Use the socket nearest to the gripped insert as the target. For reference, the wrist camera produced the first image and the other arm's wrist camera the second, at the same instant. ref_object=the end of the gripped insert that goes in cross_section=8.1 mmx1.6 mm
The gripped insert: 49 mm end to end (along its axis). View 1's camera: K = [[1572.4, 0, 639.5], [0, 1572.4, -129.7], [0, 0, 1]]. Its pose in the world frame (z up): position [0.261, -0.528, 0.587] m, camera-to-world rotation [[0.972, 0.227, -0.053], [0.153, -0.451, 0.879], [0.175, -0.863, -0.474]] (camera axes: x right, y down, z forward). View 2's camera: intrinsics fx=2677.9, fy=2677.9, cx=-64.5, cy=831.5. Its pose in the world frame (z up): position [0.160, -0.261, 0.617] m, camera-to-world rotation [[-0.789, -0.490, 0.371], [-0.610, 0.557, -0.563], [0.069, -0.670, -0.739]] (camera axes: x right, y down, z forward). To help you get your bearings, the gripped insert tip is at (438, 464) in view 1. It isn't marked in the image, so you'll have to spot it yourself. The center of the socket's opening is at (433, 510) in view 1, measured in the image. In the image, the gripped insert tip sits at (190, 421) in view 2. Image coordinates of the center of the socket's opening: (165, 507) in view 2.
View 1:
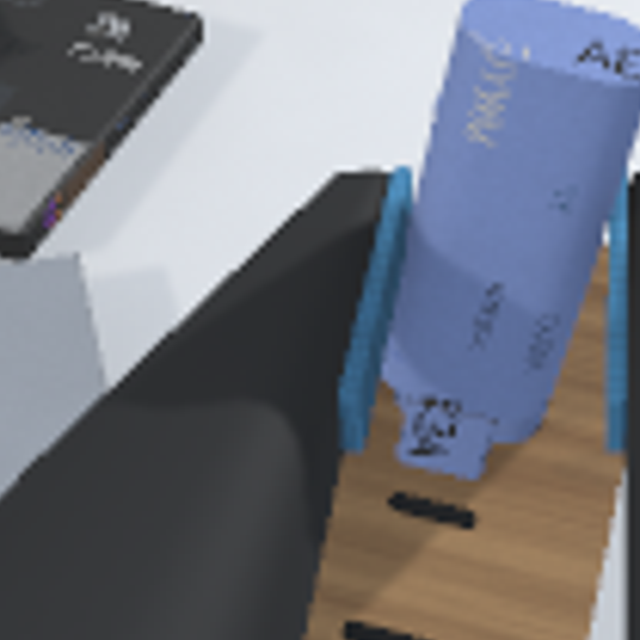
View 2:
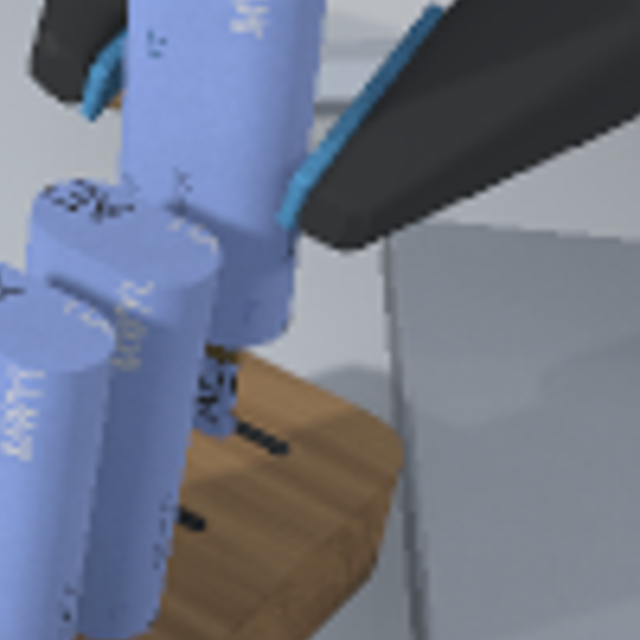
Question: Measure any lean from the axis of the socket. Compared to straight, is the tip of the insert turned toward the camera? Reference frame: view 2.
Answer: Yes
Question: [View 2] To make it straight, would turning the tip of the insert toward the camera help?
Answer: No
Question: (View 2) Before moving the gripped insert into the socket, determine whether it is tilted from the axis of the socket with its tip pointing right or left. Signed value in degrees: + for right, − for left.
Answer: +4
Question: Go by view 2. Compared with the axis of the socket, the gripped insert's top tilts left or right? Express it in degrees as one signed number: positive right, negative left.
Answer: -4
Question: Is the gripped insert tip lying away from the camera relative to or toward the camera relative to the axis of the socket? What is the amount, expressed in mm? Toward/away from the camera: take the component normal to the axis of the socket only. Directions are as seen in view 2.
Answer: away, 2 mm
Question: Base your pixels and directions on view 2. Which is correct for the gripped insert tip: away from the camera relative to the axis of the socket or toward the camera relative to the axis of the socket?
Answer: away
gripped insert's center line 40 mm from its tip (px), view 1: (534, 128)
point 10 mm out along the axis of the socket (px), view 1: (445, 438)
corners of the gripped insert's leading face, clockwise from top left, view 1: (400, 448), (480, 467), (477, 481), (396, 461)
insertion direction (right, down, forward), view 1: [-0.18, 0.86, 0.47]
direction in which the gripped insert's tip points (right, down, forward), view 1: [-0.25, 0.85, 0.47]
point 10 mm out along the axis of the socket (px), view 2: (180, 420)
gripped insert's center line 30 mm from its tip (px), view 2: (216, 119)
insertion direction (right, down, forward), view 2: [-0.07, 0.67, 0.74]
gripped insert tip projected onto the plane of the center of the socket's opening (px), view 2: (177, 496)
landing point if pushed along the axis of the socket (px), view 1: (428, 527)
